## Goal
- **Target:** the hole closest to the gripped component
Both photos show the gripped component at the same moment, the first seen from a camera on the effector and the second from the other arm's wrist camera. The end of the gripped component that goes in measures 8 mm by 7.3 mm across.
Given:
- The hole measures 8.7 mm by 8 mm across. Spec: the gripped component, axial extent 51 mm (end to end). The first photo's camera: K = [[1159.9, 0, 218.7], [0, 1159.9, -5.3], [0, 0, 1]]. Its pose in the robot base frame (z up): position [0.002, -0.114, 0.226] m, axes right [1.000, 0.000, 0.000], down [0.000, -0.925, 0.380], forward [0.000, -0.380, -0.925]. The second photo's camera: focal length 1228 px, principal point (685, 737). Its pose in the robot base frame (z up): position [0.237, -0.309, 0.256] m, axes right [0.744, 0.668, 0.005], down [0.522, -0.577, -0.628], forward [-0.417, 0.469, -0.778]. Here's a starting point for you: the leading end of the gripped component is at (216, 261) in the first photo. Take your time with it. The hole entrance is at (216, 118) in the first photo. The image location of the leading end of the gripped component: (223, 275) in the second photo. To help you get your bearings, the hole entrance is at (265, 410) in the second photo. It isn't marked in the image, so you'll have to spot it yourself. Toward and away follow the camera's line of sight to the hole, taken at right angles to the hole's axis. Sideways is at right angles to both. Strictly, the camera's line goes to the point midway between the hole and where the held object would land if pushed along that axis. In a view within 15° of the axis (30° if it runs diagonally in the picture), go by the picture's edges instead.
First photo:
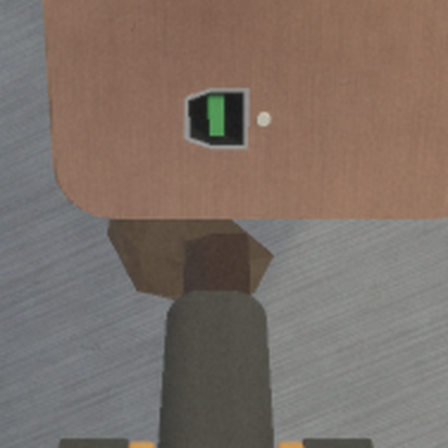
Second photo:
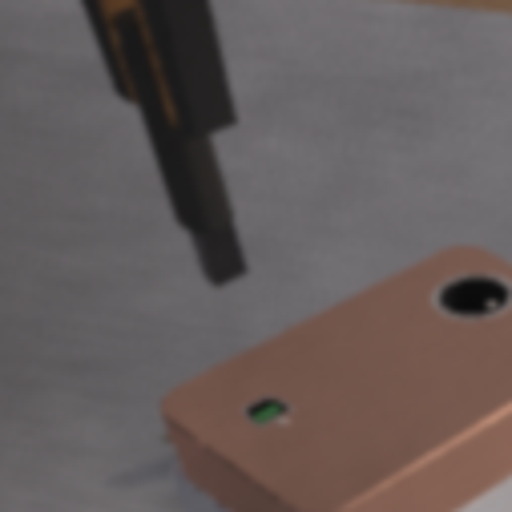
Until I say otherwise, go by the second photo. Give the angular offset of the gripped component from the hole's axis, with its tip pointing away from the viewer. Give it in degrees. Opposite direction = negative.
0
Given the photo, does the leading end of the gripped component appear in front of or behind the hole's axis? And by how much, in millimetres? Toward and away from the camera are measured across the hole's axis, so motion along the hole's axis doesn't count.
0 mm
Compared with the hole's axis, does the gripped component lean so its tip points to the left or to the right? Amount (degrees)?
0 degrees
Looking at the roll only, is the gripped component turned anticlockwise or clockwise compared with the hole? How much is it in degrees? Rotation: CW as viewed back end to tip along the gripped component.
0 degrees
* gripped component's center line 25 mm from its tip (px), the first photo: (216, 413)
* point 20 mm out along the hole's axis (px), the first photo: (216, 193)
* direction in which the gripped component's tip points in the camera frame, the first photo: [0.00, -0.38, 0.92]
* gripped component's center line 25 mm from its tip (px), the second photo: (187, 159)
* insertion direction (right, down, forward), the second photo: [0.00, 0.63, 0.78]
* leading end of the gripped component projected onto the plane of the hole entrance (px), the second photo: (265, 410)
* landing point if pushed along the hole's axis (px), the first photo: (217, 119)
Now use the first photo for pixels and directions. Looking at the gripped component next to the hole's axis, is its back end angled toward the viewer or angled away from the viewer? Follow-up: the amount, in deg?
0 degrees
